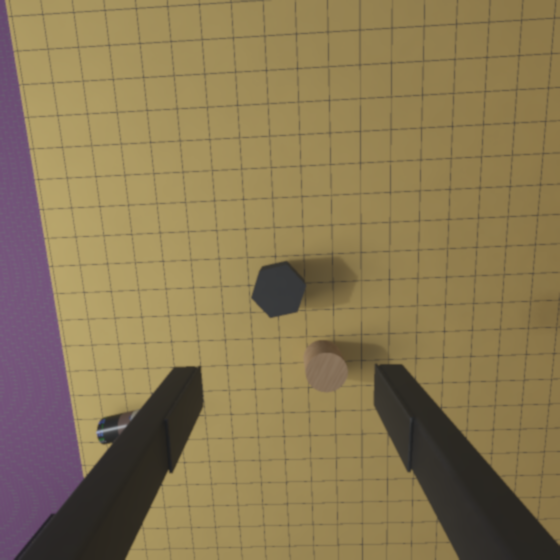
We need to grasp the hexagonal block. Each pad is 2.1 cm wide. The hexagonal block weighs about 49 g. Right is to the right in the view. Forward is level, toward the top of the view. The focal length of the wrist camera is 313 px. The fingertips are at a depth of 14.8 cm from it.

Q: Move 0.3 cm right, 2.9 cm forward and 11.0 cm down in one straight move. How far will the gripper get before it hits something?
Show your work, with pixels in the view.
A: Path of the gripper's tip: [287, 385] to [290, 284]
Height above the table: 15.7 cm to 4.6 cm
Nothing is in the way.
Answer: All the way
